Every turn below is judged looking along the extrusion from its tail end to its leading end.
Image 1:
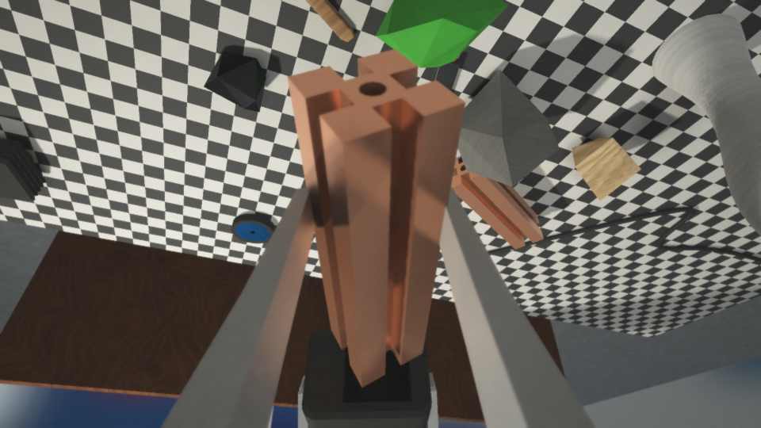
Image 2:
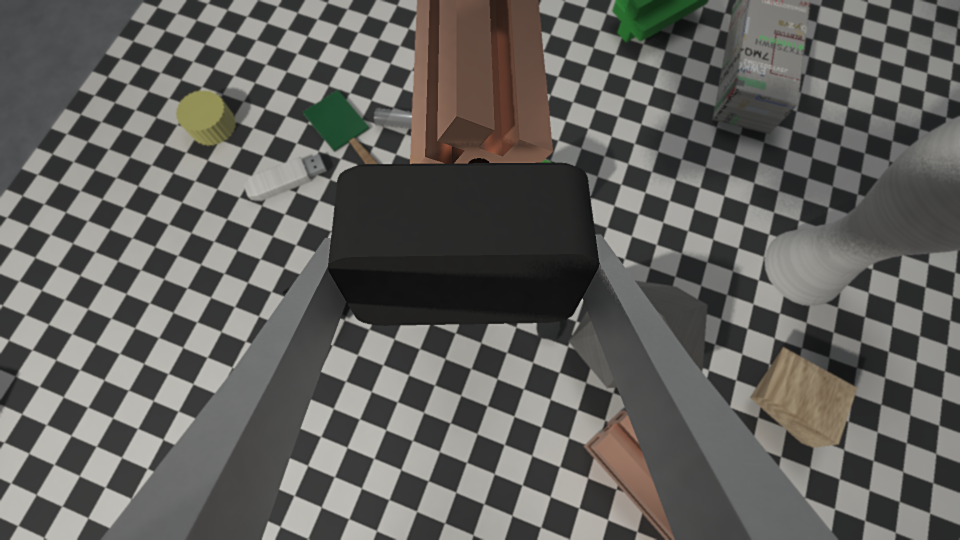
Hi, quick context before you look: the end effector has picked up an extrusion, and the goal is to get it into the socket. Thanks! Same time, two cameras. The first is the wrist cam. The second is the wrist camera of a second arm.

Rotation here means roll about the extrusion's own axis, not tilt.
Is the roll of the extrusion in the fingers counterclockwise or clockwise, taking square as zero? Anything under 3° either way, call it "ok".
counterclockwise
